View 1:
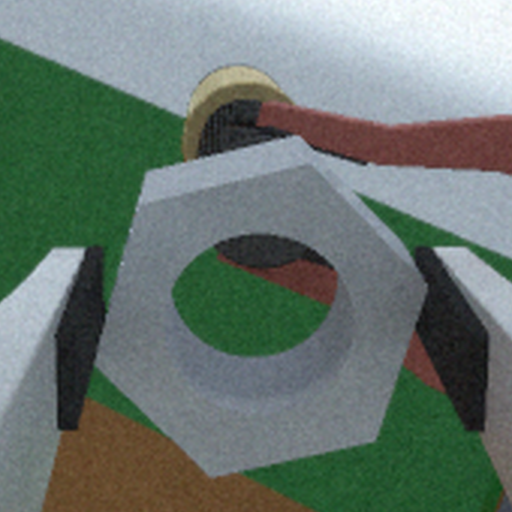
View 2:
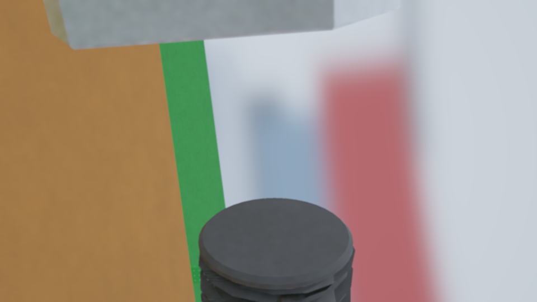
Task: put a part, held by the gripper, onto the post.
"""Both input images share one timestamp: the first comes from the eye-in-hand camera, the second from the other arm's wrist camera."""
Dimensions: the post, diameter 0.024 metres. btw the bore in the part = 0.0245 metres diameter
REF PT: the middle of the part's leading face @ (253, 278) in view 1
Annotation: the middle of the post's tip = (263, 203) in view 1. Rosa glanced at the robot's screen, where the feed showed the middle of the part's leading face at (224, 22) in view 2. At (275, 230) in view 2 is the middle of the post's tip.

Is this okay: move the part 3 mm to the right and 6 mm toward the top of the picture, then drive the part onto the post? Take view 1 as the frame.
No. Swing the part's back end 4° toward the top of the picture, pivoting on its leading end. Then make that move, and push it straight on.
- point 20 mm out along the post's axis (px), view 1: (269, 224)
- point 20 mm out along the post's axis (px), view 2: (276, 100)
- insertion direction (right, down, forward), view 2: [0.00, 0.94, 0.35]
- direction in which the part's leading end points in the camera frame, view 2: [0.07, 0.93, 0.37]
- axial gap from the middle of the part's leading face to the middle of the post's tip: 30 mm
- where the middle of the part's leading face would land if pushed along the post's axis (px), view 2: (231, 227)
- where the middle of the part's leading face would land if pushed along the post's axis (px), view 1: (246, 239)
